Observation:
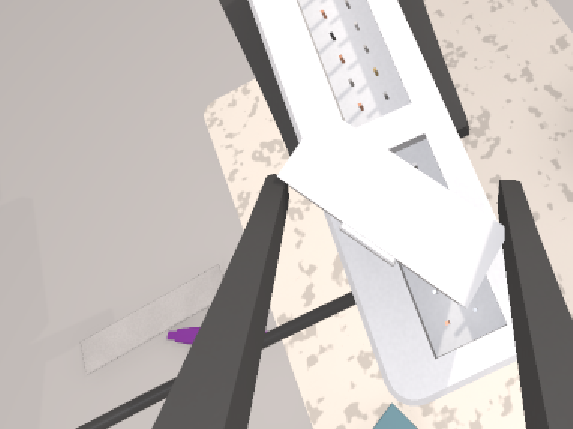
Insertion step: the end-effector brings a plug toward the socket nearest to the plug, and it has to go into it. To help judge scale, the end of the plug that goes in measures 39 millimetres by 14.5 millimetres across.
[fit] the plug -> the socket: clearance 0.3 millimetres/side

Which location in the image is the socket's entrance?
(429, 239)
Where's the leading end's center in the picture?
(392, 211)
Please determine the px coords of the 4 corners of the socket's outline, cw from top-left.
(359, 162), (424, 133), (507, 324), (435, 359)
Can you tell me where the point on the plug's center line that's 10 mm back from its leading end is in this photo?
(392, 205)
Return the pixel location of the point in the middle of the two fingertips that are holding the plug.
(393, 189)
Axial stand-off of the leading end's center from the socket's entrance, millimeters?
Unclear from nearly end-on: roughly 1 to 19 mm. A look from the side would settle it.
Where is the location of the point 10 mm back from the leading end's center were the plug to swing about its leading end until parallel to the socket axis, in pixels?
(386, 205)
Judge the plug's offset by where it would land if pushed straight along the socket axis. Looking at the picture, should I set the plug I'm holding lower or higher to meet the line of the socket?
lower
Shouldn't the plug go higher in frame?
No
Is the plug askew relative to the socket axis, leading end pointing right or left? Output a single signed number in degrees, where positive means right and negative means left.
-7
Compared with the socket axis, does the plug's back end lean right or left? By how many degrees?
right, 7 deg
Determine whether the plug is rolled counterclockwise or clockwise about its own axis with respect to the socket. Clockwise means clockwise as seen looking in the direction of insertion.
counterclockwise
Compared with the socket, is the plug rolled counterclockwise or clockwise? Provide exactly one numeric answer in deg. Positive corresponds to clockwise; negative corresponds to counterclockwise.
-34
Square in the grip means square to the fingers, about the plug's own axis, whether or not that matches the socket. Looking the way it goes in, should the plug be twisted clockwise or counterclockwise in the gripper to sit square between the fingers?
It should be twisted counterclockwise in the gripper.
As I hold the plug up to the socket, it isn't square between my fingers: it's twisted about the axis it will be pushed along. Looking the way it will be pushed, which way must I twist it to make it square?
Counterclockwise
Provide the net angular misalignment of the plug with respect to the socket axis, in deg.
7 deg
